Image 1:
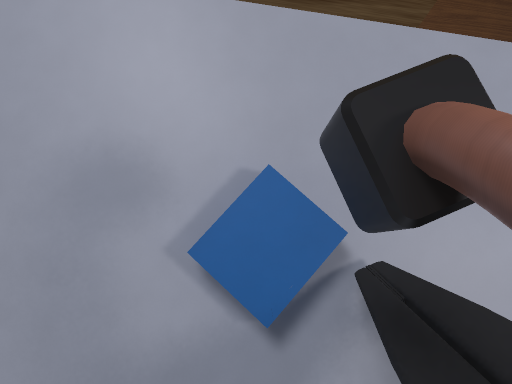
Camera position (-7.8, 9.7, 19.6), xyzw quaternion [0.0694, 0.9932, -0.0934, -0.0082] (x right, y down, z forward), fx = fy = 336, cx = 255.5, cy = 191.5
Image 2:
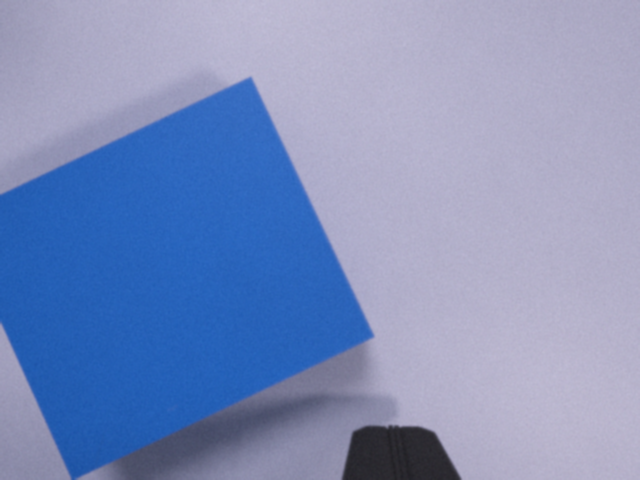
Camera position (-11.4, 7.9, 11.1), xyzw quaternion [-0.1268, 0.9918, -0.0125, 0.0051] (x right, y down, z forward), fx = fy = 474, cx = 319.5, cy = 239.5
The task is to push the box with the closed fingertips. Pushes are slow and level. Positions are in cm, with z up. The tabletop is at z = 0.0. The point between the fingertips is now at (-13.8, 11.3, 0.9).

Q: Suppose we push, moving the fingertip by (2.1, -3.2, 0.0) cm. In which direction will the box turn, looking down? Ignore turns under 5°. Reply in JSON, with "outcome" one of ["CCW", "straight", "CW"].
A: {"outcome": "CCW"}
